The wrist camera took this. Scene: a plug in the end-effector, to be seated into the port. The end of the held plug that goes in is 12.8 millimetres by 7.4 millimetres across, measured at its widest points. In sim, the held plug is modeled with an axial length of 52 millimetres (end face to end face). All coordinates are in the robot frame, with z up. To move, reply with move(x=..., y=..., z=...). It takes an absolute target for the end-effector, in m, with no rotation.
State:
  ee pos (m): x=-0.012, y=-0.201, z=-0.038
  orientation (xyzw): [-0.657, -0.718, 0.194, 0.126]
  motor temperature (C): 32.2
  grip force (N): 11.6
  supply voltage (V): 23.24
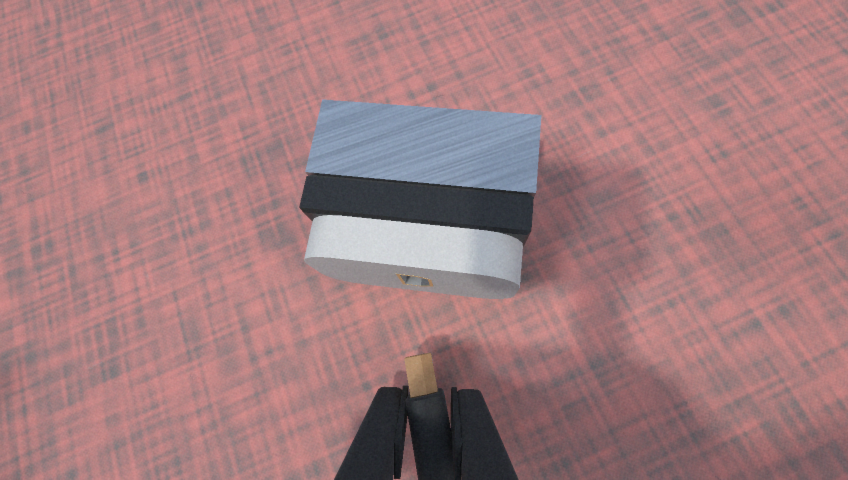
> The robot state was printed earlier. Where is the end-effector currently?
x=-0.012, y=-0.201, z=-0.038
